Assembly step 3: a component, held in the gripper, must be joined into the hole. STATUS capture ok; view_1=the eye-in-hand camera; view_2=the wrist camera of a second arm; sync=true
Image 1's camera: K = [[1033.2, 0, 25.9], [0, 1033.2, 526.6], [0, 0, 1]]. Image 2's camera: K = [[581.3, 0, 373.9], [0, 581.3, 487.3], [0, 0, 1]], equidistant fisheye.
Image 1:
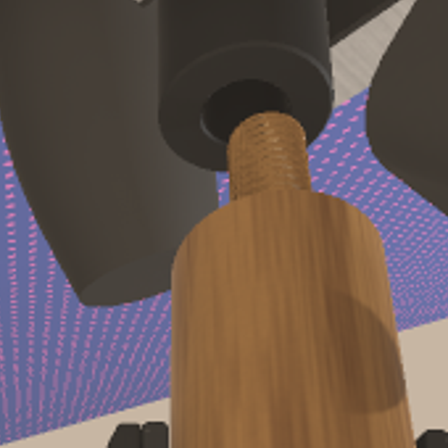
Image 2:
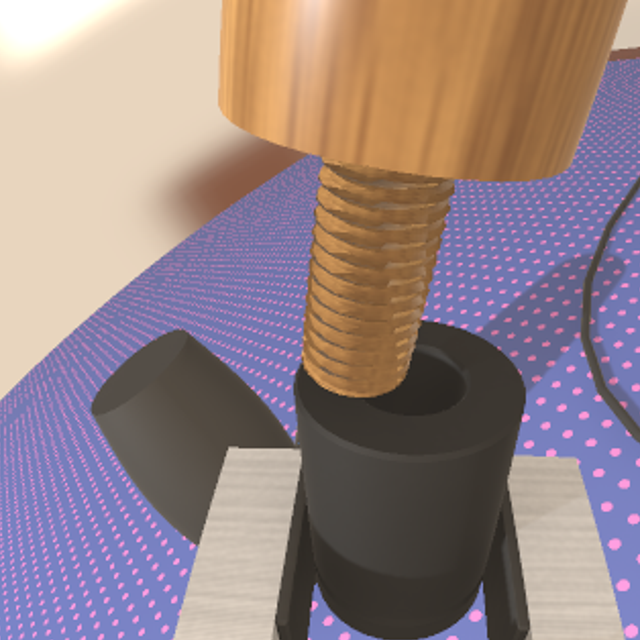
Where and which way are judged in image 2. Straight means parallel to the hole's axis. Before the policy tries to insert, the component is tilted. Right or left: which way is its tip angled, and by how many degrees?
Left, 8 degrees
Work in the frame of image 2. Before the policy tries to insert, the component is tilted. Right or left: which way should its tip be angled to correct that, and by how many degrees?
Right, 8 degrees
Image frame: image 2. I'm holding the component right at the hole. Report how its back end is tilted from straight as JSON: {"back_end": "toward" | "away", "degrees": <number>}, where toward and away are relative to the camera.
{"back_end": "toward", "degrees": 7}
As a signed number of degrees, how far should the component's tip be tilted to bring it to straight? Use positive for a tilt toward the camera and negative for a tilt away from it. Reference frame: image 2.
+7°
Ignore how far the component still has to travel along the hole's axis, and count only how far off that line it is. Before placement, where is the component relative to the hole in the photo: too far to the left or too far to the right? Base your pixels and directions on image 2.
It's too far to the left.
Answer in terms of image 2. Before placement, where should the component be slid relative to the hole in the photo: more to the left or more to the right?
It should be slid more to the right.
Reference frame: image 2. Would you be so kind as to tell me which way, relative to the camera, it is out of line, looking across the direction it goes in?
Away from the camera
